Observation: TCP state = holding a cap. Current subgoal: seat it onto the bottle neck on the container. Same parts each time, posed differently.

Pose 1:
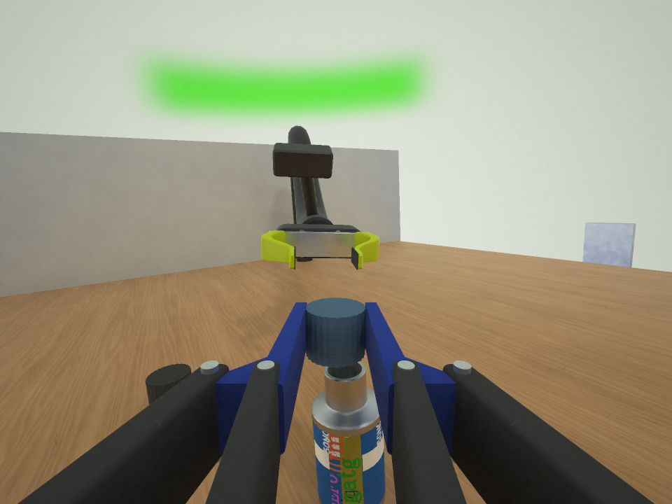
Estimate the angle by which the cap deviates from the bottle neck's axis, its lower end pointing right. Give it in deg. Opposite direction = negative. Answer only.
-3.2

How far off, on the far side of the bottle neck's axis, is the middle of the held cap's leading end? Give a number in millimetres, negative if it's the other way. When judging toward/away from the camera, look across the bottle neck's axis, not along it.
-2.2

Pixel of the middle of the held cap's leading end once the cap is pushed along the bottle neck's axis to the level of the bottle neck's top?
[336, 371]

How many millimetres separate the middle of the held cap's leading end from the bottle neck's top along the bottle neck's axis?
10.1 mm

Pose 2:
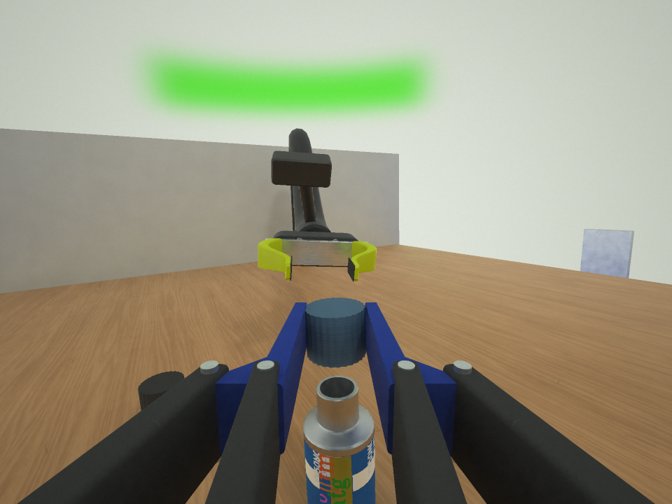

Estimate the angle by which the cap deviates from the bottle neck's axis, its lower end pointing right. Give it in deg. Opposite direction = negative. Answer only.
+0.3

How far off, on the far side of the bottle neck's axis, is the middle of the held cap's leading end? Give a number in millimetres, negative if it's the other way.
-0.2

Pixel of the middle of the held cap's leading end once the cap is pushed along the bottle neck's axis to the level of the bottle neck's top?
[337, 387]

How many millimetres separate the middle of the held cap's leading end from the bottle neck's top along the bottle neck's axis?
18.2 mm

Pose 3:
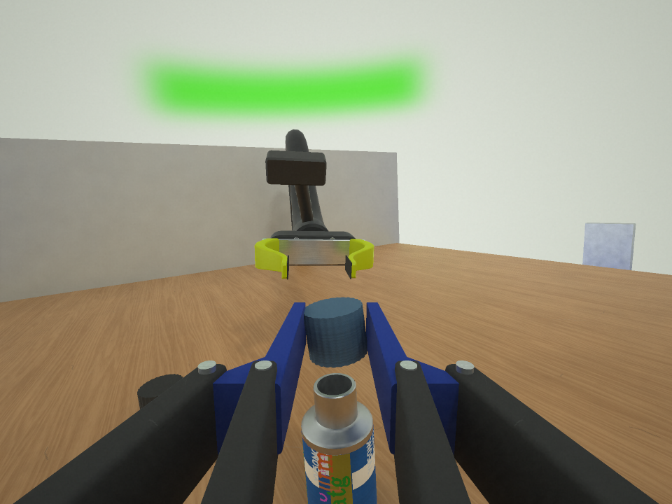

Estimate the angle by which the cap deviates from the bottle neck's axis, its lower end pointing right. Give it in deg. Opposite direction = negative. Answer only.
+4.2

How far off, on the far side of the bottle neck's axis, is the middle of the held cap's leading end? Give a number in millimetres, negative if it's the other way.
+0.7

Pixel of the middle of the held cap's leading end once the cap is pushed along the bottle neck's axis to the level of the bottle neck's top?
[340, 383]

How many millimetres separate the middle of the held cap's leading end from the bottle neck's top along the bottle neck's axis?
16.0 mm

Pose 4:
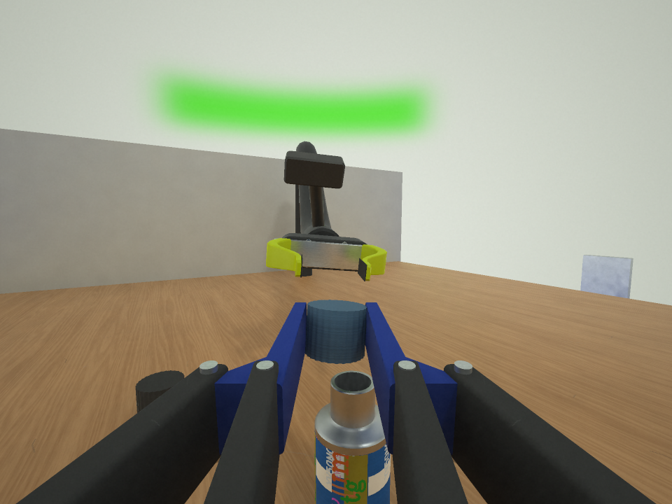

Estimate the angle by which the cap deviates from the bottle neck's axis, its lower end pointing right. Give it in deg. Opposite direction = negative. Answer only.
-3.2

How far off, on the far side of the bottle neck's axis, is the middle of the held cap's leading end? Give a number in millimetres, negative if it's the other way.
+4.1

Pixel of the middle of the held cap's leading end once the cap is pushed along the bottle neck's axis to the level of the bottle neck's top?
[334, 376]

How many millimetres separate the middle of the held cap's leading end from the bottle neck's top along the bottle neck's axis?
11.6 mm

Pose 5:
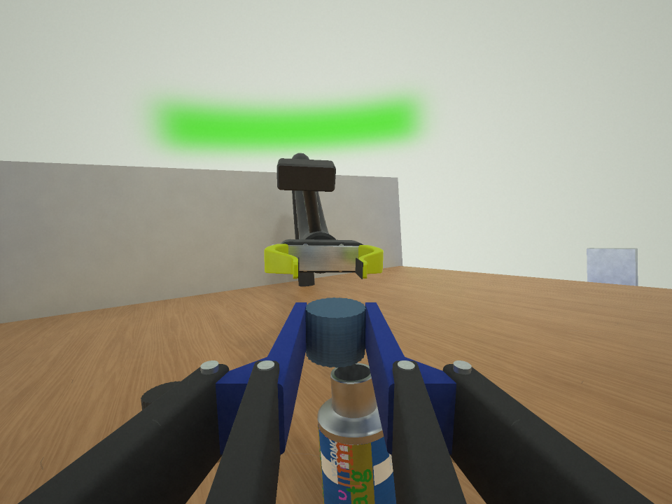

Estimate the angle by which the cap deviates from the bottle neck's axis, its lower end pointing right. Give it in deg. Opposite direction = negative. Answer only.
-3.8

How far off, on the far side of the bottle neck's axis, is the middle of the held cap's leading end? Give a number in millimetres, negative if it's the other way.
+4.6

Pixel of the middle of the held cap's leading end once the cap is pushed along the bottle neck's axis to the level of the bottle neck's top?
[336, 368]

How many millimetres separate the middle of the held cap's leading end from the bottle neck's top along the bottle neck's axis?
8.1 mm

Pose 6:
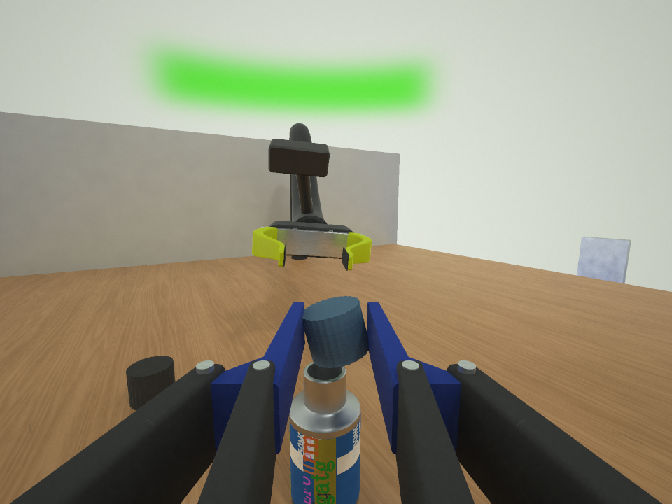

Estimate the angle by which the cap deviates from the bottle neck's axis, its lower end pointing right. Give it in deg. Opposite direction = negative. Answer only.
+13.8

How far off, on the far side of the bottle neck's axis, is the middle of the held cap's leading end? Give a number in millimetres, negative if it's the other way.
-0.6

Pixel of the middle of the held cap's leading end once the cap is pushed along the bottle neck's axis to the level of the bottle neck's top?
[341, 370]

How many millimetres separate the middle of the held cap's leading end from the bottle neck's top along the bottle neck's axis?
9.9 mm

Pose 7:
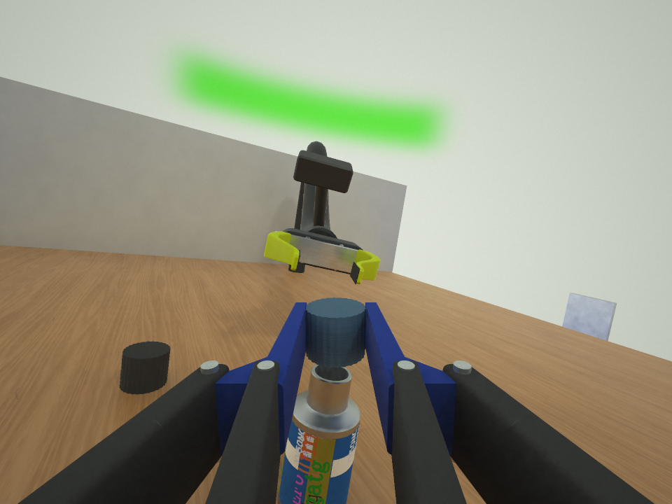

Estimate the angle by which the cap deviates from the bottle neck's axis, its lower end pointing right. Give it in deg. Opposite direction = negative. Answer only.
+8.4

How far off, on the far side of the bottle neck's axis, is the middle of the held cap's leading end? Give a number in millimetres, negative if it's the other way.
-5.0

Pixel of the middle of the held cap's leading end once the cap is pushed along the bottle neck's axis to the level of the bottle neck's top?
[331, 377]

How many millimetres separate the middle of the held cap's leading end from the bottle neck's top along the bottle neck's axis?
12.4 mm

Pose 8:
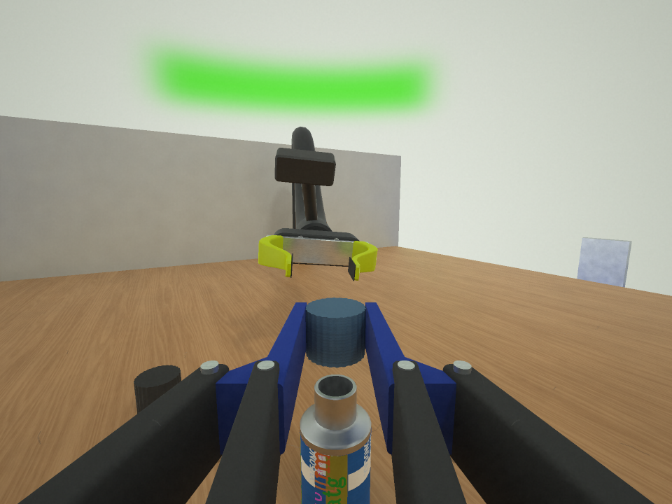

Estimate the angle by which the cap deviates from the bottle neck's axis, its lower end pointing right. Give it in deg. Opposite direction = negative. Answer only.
0.0

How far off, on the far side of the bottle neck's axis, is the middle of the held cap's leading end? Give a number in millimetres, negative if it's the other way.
0.0

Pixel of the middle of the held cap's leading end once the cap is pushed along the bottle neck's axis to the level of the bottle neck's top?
[335, 385]

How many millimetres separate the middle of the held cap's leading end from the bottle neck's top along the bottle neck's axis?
17.3 mm
